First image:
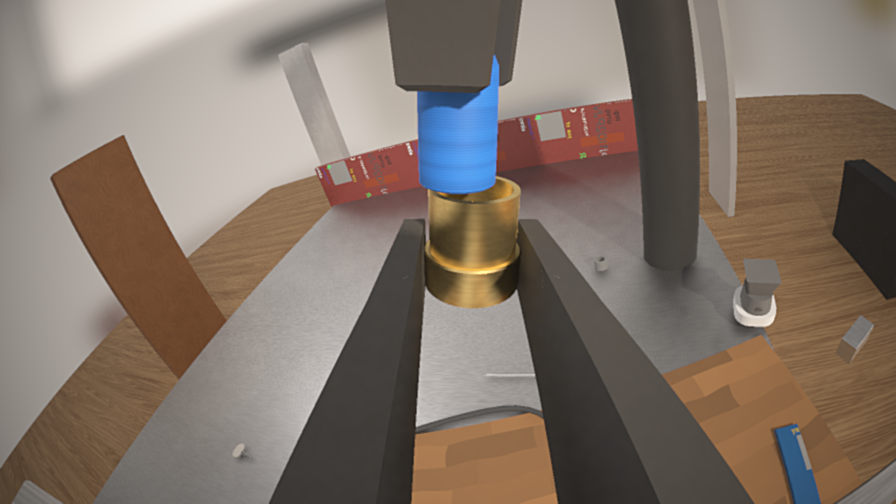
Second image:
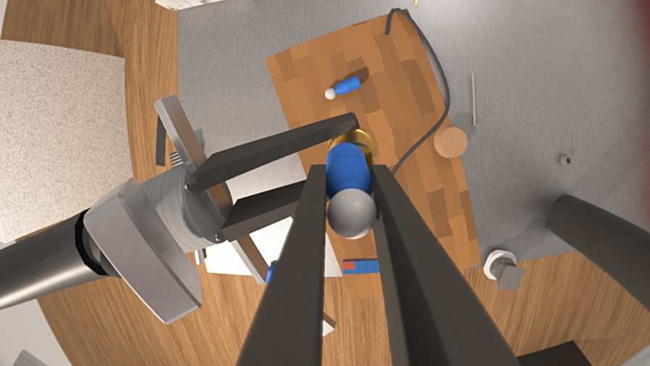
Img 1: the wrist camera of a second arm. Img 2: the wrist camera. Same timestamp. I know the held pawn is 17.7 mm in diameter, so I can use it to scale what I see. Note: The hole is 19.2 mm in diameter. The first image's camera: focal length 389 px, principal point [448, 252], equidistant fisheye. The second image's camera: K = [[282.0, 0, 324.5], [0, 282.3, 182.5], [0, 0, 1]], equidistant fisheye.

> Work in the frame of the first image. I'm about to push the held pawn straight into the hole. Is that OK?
No. Shift the held pawn 4.1 mm right and 3.3 mm away from the camera. Then guide it straight in.
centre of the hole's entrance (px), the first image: [474, 187]
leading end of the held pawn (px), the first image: [457, 181]
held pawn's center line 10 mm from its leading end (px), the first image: [457, 139]
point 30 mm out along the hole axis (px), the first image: [476, 61]
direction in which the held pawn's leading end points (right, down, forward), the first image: [0.00, 0.88, 0.48]
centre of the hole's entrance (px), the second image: [354, 164]
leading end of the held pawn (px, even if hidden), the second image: [345, 160]
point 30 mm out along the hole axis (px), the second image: [360, 195]
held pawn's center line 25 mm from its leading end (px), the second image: [348, 185]
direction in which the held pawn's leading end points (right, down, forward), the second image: [0.02, -0.44, 0.90]
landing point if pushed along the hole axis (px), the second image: [345, 158]
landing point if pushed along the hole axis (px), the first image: [457, 191]
